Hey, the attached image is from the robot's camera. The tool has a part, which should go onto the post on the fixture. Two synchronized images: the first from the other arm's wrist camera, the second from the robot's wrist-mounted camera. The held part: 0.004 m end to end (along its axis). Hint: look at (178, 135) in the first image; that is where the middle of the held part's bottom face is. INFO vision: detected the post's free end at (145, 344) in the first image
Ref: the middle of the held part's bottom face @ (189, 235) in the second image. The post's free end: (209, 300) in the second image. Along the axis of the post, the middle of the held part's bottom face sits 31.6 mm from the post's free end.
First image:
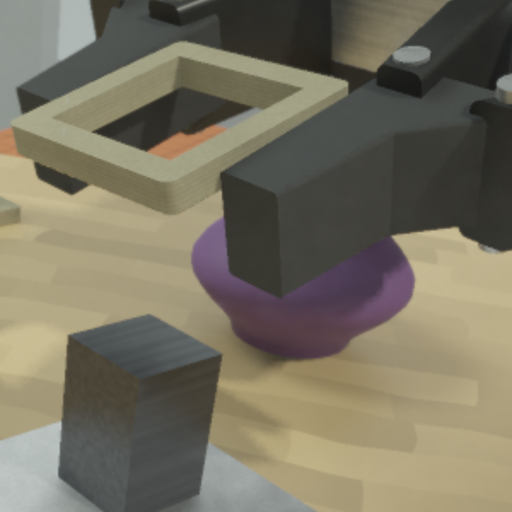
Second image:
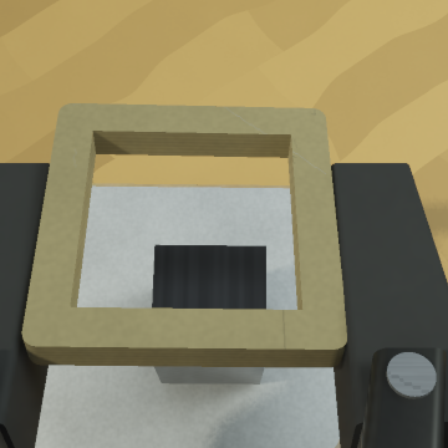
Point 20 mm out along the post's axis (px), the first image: (160, 216)
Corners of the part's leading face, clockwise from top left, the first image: (12, 154), (183, 70), (353, 116), (172, 219)
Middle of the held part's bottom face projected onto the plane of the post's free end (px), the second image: (197, 299)
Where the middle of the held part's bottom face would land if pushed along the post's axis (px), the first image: (152, 348)
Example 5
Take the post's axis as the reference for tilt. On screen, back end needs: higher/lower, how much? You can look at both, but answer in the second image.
Lower, 17°
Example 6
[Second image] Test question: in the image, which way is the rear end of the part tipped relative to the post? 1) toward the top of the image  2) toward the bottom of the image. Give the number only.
1
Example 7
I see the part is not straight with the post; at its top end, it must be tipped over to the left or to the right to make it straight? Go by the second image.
It must be tipped to the left.
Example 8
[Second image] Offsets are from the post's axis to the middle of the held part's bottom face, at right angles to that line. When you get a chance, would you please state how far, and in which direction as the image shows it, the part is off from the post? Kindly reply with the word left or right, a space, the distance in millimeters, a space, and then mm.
left 1.8 mm
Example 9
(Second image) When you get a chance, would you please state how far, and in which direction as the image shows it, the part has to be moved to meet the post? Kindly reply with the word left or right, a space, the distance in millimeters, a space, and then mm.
right 1.8 mm
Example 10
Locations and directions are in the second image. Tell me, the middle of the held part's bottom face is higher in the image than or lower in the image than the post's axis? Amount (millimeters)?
0.1 mm higher
